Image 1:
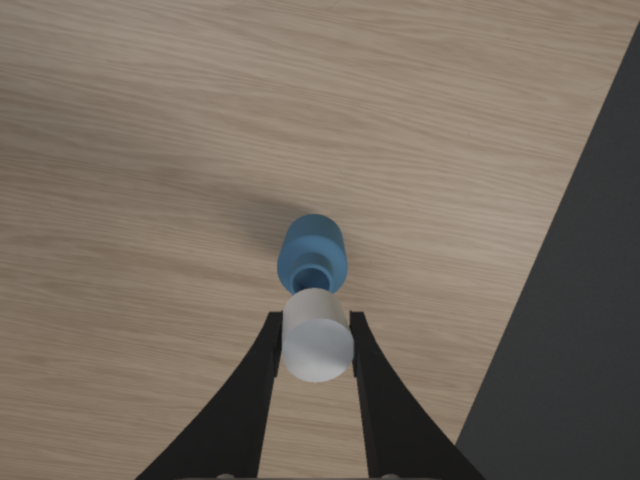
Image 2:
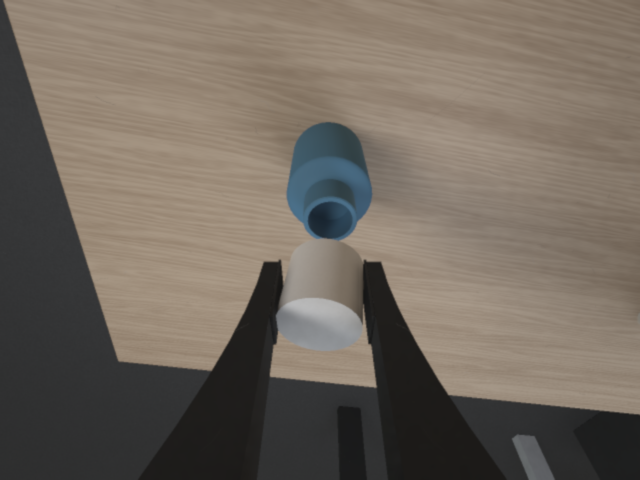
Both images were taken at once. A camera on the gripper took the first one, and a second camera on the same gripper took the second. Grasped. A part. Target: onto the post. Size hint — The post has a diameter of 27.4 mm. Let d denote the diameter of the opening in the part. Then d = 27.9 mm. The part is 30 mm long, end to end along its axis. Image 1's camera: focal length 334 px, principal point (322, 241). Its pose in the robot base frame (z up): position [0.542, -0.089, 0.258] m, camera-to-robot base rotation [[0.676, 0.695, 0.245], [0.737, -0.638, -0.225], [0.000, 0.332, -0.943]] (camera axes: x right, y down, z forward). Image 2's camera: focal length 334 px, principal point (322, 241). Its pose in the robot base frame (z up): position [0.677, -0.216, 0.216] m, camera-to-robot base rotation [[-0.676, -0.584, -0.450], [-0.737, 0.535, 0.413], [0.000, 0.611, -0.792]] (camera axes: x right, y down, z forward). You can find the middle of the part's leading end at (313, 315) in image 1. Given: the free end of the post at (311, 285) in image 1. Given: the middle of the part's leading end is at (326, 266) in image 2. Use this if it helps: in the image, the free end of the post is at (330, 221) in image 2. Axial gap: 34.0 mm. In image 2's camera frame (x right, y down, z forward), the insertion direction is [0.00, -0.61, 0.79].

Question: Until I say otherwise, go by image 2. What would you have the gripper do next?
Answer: Tilt the part's back end 6° to the right and 3° nearer to the camera, pivoting on its leading end. Move the part 2.1 mm to the right. Then guide it straight on.
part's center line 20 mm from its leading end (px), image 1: (316, 337)
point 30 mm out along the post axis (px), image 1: (309, 311)
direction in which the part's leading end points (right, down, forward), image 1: [-0.10, -0.28, 0.95]
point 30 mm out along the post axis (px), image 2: (331, 260)
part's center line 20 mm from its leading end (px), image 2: (321, 303)
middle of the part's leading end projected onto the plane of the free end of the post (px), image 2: (325, 220)
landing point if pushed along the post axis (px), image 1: (314, 285)
